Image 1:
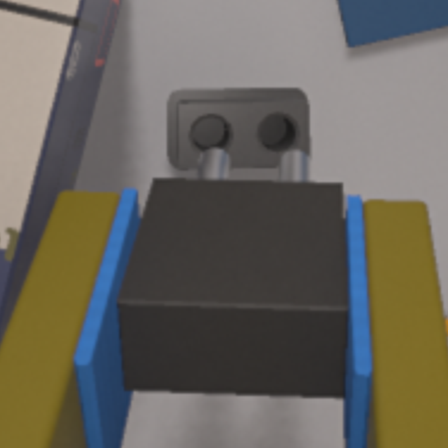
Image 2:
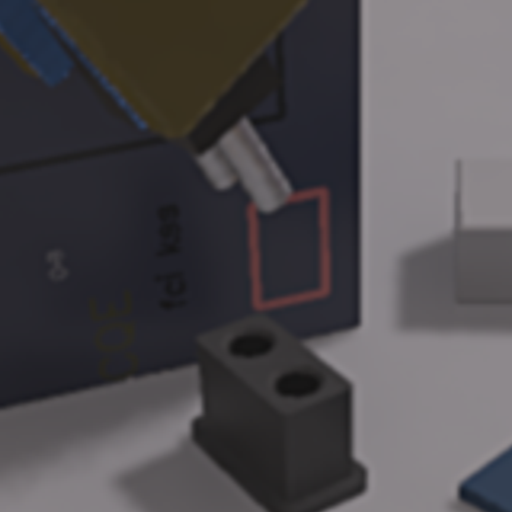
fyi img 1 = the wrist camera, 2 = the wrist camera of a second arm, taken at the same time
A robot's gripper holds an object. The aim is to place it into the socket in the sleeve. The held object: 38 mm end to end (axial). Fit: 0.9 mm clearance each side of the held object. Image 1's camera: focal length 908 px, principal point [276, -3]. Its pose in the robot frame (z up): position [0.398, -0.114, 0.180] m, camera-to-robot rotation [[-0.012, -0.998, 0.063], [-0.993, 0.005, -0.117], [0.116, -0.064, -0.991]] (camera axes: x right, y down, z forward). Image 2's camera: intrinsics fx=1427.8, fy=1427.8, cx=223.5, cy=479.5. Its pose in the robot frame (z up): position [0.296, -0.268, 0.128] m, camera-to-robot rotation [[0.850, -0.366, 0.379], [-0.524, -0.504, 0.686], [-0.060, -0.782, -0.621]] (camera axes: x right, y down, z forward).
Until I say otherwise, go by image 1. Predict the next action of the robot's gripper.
Swing the object's tail end 8° to the right and 26° toward the top of the picture, pivoting on its tip. Shift the object 1 mm to the right and 2 mm toward the top of the picture. Then slide it straight in.
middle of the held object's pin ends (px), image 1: [255, 162]
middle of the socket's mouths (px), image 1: [244, 135]
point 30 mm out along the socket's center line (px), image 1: [261, 153]
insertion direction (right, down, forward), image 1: [-0.12, 0.06, 0.99]
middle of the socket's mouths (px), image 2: [272, 361]
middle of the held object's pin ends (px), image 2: [250, 187]
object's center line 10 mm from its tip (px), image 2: [210, 127]
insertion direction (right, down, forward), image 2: [0.06, 0.78, 0.62]
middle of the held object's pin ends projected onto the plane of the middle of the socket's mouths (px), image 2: [259, 363]
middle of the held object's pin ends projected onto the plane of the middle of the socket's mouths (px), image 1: [241, 145]

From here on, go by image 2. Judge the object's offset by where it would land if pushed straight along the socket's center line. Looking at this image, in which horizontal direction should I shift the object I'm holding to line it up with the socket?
To the right.

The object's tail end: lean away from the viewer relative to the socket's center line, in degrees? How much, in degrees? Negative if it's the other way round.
-6

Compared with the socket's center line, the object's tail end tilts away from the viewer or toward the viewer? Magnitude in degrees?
6° toward
